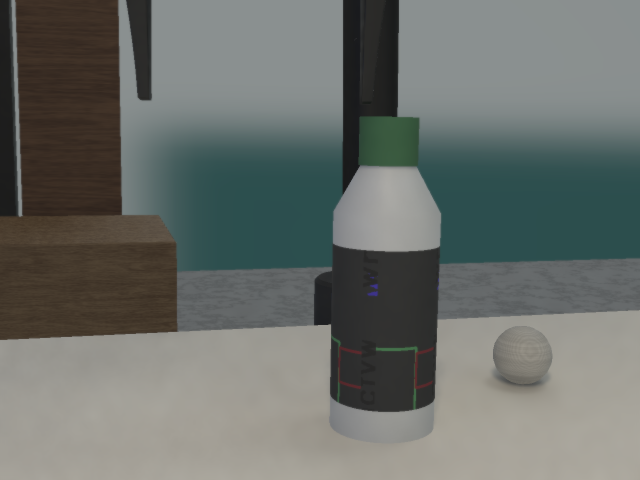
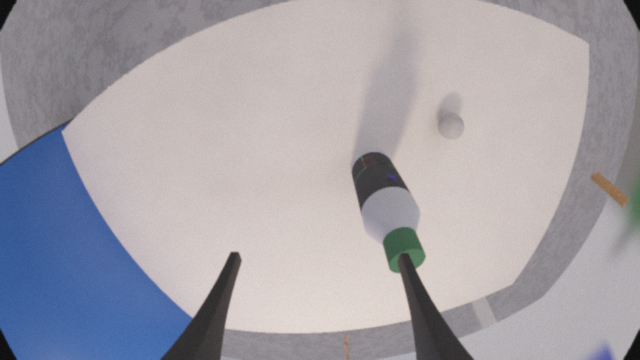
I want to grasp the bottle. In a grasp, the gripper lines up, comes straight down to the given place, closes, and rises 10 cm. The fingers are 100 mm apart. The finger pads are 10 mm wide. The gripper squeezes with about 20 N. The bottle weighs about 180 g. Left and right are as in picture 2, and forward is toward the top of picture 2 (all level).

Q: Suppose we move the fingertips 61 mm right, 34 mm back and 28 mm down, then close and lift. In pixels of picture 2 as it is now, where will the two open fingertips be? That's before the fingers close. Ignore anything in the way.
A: [333, 259] and [443, 251]

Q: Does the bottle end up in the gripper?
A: No

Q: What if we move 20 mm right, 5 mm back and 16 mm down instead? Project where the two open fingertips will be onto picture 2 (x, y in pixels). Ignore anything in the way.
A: [275, 245] and [416, 243]

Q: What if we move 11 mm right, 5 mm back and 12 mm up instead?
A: [254, 277] and [416, 275]

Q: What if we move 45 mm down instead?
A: [256, 211] and [383, 213]

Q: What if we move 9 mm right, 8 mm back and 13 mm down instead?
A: [260, 250] and [403, 250]

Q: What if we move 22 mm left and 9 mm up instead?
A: [206, 262] and [367, 270]

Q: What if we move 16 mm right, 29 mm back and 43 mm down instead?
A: [279, 241] and [395, 240]

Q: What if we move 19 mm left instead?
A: [215, 253] and [370, 259]

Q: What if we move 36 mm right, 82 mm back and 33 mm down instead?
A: [305, 285] and [403, 281]
